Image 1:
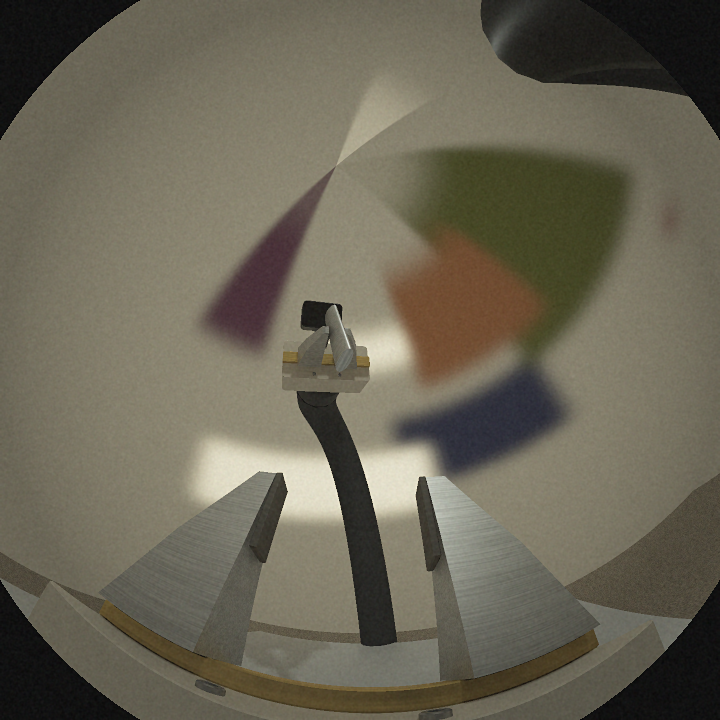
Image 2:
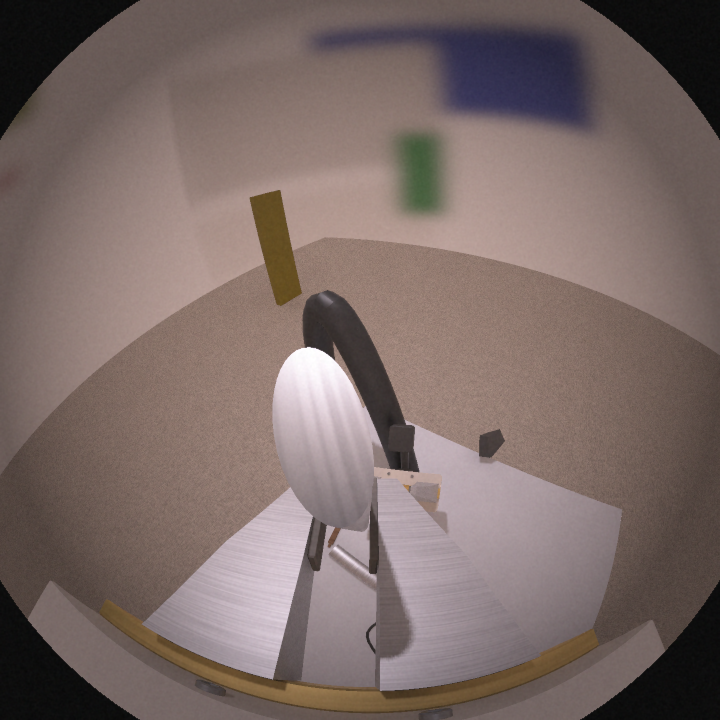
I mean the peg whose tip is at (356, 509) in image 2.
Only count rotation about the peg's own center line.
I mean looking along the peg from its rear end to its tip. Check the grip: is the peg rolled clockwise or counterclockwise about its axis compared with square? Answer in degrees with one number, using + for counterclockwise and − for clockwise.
+18
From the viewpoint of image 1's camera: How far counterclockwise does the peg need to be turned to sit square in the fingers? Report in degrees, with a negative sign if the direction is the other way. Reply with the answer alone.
+18
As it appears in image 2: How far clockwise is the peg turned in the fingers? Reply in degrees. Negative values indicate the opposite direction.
-18
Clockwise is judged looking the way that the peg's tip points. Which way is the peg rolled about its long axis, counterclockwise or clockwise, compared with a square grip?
Counterclockwise
